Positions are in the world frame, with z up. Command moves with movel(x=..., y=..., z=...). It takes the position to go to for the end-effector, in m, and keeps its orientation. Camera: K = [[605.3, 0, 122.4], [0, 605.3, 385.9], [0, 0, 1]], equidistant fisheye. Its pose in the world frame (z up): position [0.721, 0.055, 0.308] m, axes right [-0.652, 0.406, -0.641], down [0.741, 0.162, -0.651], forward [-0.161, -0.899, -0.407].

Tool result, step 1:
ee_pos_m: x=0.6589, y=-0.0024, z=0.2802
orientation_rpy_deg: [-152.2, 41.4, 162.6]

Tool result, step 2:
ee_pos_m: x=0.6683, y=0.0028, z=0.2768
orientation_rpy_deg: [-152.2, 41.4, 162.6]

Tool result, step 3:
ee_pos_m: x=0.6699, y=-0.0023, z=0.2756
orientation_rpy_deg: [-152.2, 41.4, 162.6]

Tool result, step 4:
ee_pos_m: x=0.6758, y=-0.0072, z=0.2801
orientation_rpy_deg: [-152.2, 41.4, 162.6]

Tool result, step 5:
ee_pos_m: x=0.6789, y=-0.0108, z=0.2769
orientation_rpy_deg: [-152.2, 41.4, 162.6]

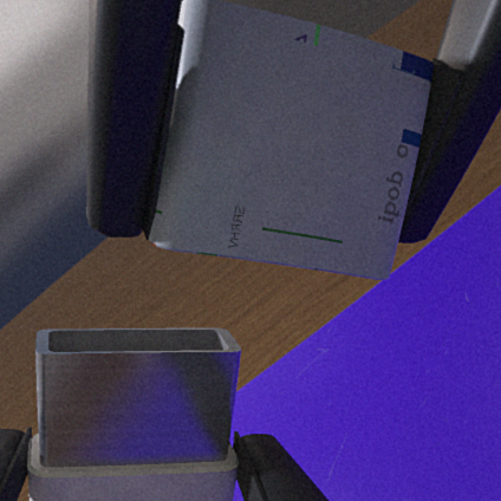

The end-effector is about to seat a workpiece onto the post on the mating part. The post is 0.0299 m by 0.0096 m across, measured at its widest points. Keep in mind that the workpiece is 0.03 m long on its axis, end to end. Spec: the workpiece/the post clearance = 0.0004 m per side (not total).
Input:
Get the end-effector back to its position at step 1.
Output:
movel(x=0.6589, y=-0.0024, z=0.2802)
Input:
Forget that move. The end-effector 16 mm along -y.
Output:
movel(x=0.6789, y=-0.0268, z=0.2769)
